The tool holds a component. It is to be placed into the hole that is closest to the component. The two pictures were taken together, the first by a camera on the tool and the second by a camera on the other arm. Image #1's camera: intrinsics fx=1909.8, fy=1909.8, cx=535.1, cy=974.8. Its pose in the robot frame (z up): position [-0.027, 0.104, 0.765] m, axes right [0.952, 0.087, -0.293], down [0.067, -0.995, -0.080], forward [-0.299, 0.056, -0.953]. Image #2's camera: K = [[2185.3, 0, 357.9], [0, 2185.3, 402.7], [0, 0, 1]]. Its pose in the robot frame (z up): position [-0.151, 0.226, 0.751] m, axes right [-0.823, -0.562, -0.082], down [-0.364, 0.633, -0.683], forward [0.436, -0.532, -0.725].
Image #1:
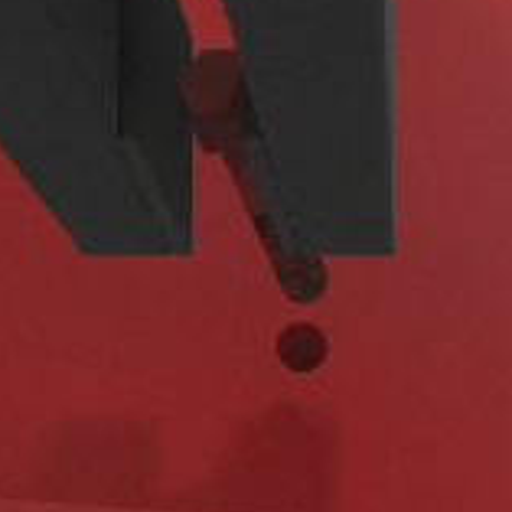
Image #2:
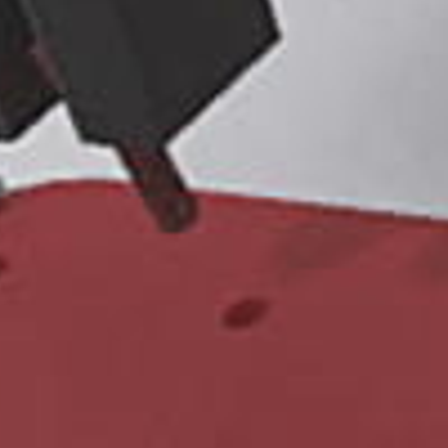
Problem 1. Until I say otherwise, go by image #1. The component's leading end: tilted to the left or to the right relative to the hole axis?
right
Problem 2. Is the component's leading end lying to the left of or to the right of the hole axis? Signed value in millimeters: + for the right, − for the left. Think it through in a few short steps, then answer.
Leading end at (306, 285), hole at (301, 346)
Gap along the axis ≈ 8.1 mm
Pushed straight in, it lands at (320, 336)
Its miss has a component of 21.3 px to the right
Scale that way ≈ 15.18 px/mm
Offset = 21.3 / 15.18 = 1.4 mm
So: 1.4
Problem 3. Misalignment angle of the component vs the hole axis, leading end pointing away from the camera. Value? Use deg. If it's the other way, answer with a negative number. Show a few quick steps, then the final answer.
Leading end at (306, 285)
10 mm back along its center line: (258, 174)
If it were straight, that would be at (284, 211)
The difference has a component of 46.0 px further from the camera
At about 17.24 px/mm, that's 46.0 / 17.24 = 2.7 mm
Its back end leans asin(2.7 / 10) = 16° that way, so its leading end points nearer to the camera
So: -16
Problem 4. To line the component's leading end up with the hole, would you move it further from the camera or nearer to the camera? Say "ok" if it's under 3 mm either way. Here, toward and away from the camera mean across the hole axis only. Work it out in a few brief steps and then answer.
Image #1: leading end at (306, 285), hole at (301, 346)
Image #2: leading end at (179, 217), hole at (245, 312)
Let g be the gap along the axis, d the offset away from image #1's camera, and s the offset to the right in image #1
s ≈ 1.4 mm
In image #1 it looks 3.4 mm out along the axis: 0.38 g + 0.92 d - 0.01 s = 3.4
In image #2 it looks 7.2 mm out along the axis: 0.86 g - 0.45 d + 0.26 s = 7.2
Solving: g = 8.1 mm, d = 0.4 mm
So: ok
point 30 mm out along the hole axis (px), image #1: (228, 116)
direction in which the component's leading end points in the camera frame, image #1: [0.16, 0.28, 0.95]
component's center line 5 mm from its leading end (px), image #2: (149, 165)
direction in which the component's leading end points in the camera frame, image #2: [0.30, 0.57, 0.77]
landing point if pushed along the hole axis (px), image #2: (224, 318)
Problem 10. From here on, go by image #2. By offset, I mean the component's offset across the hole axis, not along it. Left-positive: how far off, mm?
1.4 mm
